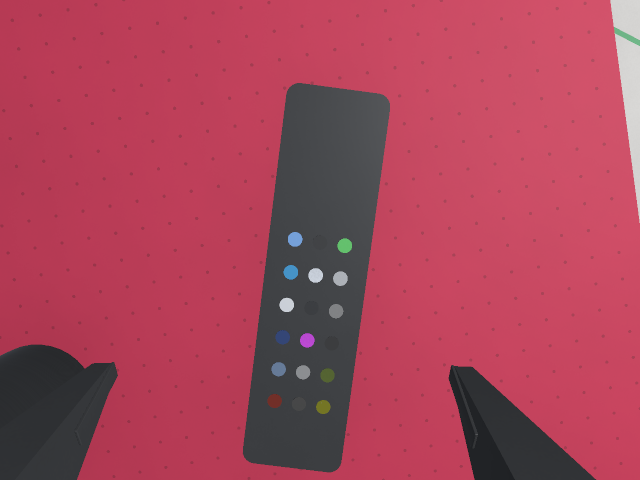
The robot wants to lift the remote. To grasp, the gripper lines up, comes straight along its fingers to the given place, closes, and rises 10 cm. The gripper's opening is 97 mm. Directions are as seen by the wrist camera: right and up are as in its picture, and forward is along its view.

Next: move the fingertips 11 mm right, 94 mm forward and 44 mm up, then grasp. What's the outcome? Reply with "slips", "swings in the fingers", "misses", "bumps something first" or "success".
success

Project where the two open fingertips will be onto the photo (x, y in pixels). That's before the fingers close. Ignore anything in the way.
(222, 226) and (418, 228)

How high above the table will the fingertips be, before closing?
12 mm

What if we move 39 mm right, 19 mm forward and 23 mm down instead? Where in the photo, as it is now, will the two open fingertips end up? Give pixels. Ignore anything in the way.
(259, 423) and (550, 425)

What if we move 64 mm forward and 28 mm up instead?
(182, 262) and (407, 264)
